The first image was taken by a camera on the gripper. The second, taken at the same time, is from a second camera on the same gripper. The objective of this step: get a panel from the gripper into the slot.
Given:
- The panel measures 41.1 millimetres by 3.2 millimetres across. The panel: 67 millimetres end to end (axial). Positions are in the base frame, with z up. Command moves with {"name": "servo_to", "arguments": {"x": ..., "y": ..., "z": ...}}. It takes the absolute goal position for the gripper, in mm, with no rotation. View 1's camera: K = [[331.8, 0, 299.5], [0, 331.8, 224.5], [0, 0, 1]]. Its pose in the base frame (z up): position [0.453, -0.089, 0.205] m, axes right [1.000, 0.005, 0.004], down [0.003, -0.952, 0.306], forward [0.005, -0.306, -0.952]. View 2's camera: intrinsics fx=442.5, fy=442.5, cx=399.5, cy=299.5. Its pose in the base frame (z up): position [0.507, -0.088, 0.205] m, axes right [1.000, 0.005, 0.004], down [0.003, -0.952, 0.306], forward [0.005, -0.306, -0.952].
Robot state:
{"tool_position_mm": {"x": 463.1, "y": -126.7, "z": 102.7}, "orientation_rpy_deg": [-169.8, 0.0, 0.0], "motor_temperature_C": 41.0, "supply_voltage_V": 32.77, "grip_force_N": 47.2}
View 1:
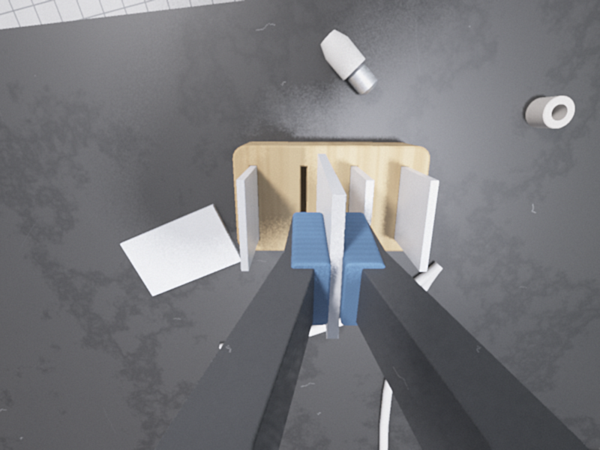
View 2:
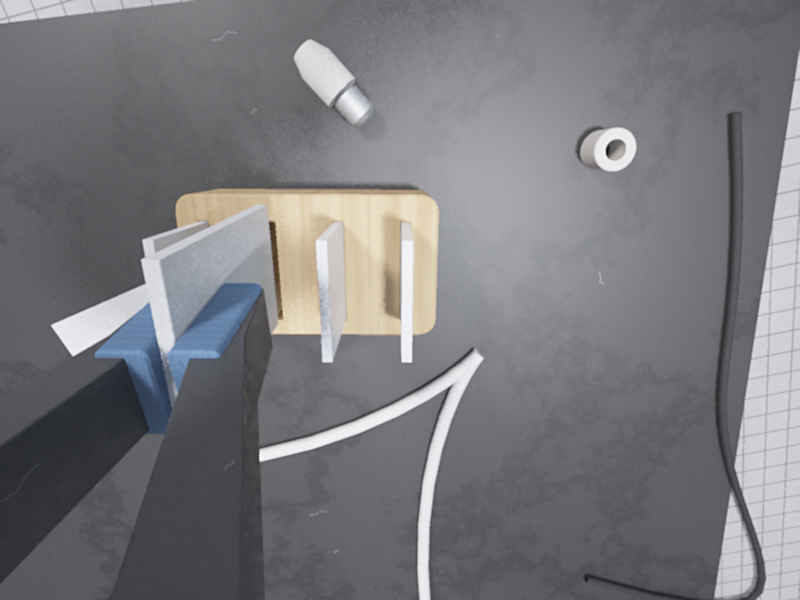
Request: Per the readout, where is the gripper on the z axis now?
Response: 102.7 mm
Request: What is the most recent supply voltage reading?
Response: 32.77 V
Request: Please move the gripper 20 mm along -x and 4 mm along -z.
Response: {"name": "servo_to", "arguments": {"x": 443.1, "y": -126.7, "z": 98.7}}
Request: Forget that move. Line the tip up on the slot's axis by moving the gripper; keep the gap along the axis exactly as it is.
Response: {"name": "servo_to", "arguments": {"x": 456.2, "y": -136.7, "z": 102.7}}
